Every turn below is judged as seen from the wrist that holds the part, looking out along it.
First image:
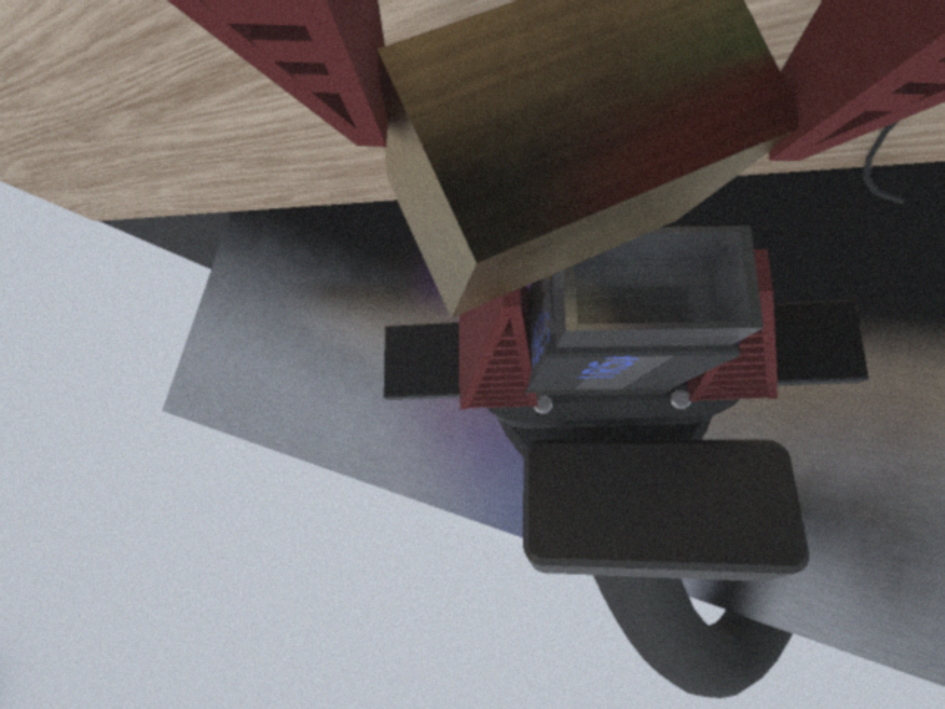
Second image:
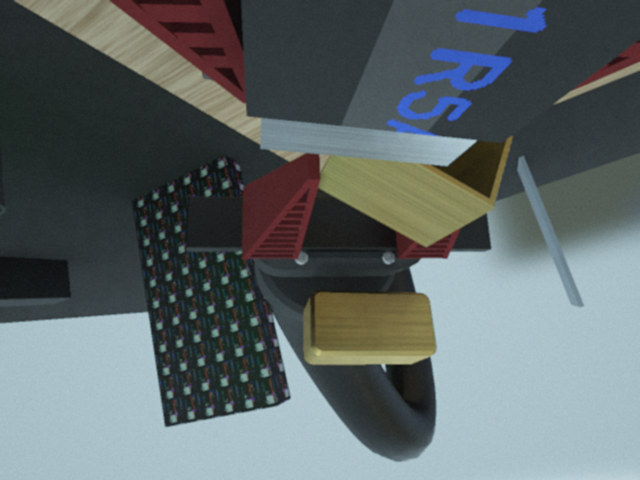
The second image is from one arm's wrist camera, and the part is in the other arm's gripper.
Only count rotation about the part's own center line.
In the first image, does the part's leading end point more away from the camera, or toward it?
Away

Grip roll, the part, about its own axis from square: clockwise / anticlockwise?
Anticlockwise

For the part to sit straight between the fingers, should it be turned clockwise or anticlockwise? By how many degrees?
Clockwise, 27.0 degrees
